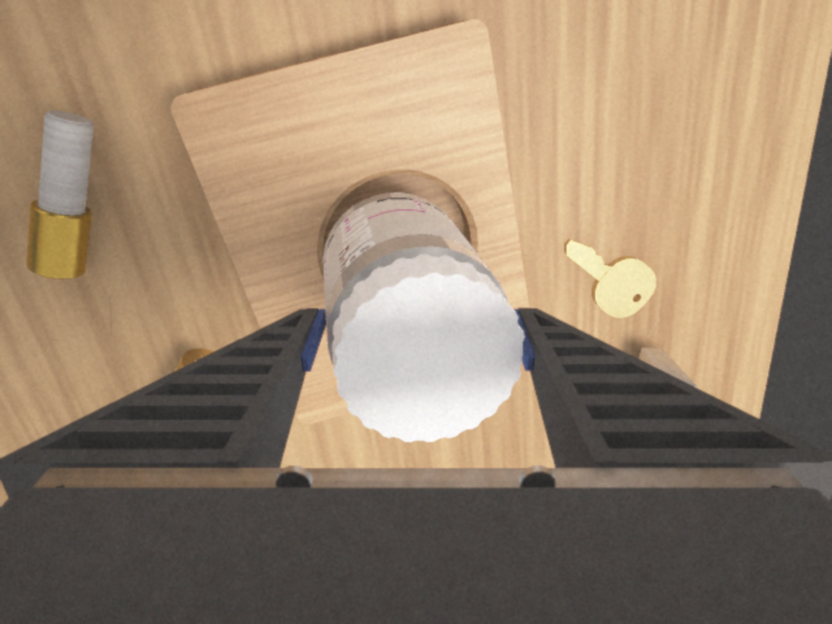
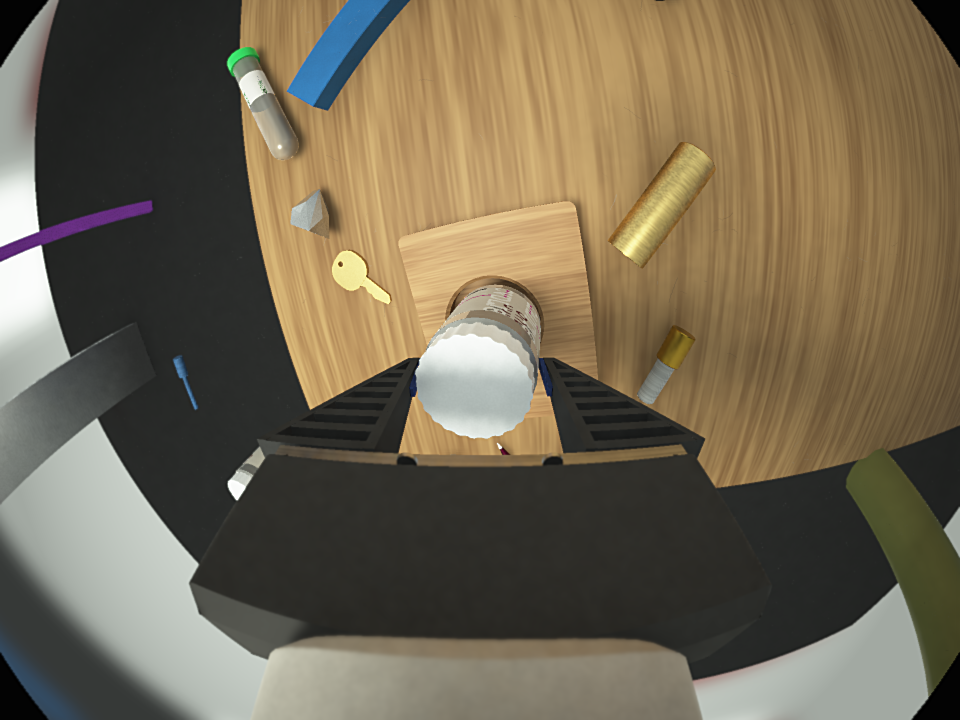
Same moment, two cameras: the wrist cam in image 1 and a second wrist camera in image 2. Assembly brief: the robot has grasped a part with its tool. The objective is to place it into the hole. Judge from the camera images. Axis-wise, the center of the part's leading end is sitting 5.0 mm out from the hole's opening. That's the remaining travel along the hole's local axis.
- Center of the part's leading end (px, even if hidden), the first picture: (393, 260)
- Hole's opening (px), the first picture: (399, 251)
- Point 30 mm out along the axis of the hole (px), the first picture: (413, 284)
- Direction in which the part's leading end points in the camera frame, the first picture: [-0.16, -0.43, 0.89]
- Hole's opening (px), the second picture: (493, 324)
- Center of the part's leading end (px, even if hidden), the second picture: (497, 326)
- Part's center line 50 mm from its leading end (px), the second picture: (481, 367)
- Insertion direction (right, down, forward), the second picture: [0.18, -0.43, 0.88]
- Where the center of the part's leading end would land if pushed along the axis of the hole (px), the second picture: (498, 322)
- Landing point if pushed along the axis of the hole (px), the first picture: (391, 255)

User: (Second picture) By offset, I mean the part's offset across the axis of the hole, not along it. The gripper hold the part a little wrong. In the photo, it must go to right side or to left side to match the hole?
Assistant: Left side

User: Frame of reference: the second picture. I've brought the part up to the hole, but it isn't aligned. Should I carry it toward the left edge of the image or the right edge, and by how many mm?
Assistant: The left edge, 2.2 mm

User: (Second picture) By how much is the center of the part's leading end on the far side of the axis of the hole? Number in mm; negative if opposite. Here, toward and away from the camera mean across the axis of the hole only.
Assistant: -2.1

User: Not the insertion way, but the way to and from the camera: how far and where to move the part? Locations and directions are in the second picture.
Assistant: 2.1 mm farther from the camera

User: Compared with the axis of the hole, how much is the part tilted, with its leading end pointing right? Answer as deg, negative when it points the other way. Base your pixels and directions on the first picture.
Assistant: 0
